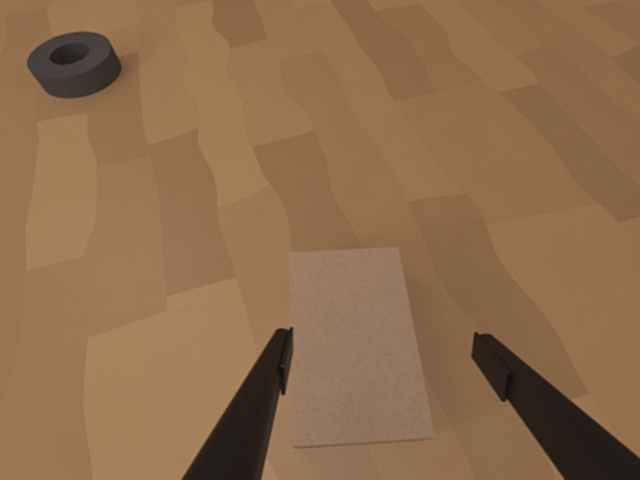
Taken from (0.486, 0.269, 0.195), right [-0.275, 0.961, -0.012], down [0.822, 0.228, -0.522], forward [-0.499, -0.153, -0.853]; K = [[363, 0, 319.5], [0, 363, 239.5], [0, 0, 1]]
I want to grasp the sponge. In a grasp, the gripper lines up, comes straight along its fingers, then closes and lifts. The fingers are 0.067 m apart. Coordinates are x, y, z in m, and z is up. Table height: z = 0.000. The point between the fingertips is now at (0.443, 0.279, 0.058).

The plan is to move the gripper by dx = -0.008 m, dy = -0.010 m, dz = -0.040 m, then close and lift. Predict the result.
It's held firmly, and lifts cleanly.

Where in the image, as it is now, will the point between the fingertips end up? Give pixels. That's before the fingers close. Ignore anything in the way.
(352, 344)

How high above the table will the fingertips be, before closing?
0.018 m

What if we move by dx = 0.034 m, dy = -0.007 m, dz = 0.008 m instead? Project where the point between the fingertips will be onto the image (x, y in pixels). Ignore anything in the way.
(343, 434)
